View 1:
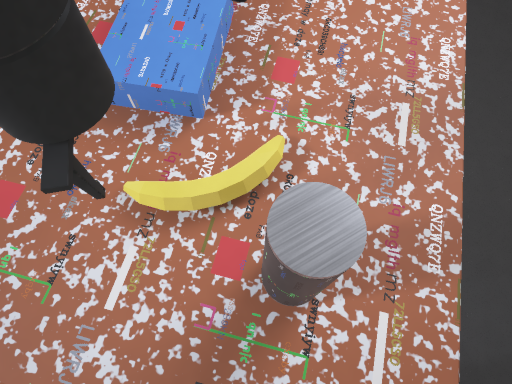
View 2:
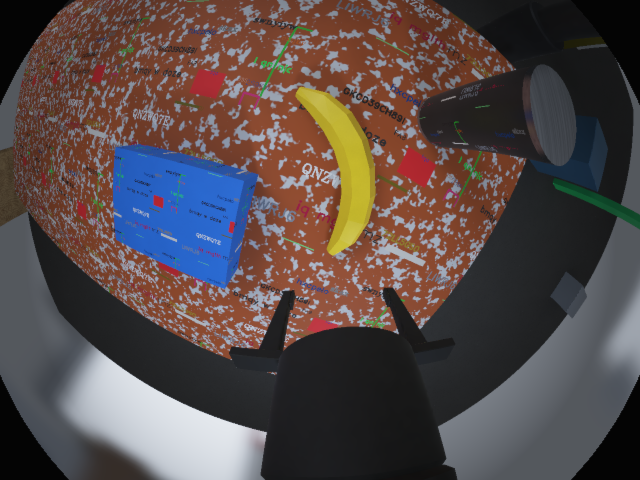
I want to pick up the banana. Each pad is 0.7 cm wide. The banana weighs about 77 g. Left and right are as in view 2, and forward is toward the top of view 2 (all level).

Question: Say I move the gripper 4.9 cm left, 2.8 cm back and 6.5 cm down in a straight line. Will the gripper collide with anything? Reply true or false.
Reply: false
